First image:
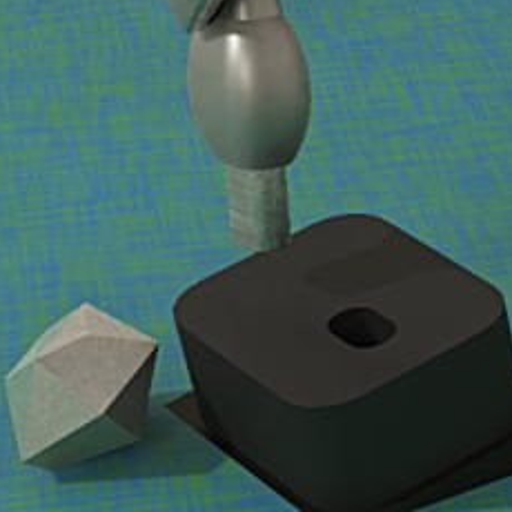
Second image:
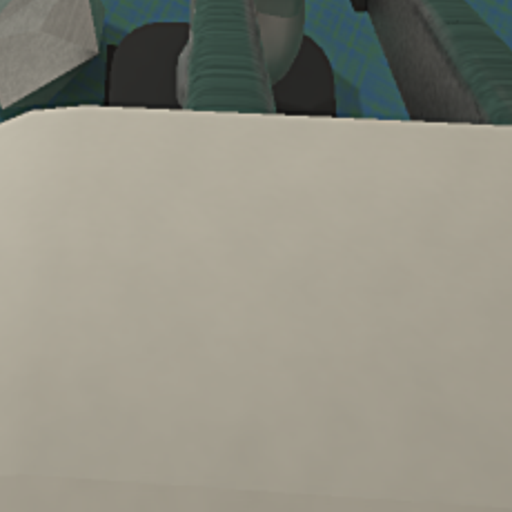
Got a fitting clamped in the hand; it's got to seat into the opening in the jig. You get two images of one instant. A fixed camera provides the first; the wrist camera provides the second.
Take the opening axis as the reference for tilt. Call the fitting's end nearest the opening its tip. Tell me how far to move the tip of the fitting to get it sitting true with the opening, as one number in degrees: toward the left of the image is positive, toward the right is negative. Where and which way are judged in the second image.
-14°

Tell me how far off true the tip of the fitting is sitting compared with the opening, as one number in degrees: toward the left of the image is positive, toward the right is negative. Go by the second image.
14°

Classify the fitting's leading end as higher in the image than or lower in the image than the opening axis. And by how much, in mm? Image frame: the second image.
higher, 25.4 mm

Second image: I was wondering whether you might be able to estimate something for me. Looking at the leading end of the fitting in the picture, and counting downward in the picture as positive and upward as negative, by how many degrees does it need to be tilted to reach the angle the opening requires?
-8°

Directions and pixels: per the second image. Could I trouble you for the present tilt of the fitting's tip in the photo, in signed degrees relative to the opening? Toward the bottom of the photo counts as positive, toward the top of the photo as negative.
+8°

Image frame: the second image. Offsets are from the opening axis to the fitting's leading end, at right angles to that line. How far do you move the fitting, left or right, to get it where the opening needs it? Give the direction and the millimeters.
3.8 mm right

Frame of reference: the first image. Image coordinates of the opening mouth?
(361, 327)

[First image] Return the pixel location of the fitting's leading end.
(261, 242)

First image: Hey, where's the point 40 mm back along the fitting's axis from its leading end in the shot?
(245, 49)

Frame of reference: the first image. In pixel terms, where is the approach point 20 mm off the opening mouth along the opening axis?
(340, 241)

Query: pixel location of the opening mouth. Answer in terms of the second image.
(218, 222)

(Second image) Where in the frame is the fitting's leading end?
(196, 82)

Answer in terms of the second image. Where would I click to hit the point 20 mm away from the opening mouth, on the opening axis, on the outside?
(224, 201)

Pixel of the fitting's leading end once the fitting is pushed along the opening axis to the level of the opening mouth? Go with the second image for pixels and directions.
(194, 100)

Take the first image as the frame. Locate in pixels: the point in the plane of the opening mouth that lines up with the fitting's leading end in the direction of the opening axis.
(275, 294)

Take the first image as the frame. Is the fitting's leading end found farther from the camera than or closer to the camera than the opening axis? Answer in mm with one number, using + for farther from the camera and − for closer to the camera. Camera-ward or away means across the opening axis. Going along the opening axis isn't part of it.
20.6
